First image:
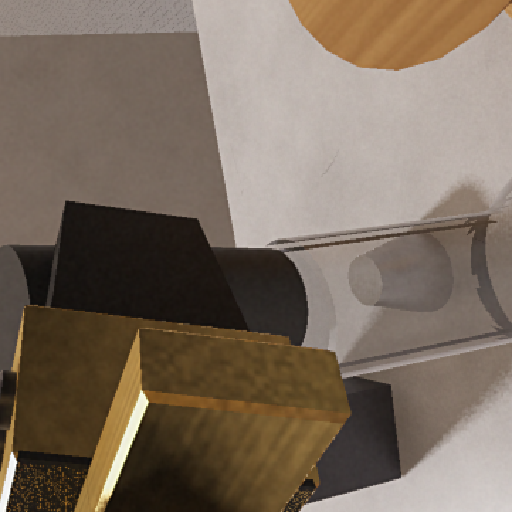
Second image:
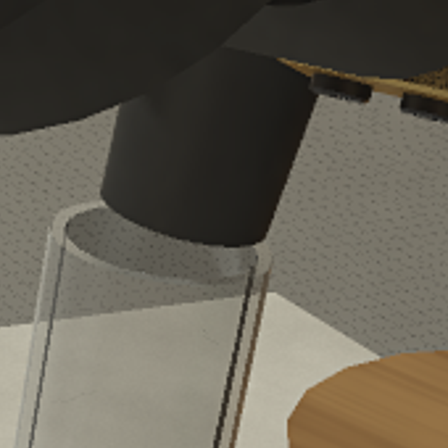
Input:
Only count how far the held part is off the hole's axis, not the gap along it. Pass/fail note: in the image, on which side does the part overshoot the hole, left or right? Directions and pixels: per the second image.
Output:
Right

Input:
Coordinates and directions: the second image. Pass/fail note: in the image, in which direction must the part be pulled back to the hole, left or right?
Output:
Left

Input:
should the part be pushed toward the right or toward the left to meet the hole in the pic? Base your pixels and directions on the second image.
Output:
toward the left

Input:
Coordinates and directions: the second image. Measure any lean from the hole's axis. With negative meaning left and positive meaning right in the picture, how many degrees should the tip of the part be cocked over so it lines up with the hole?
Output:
5°
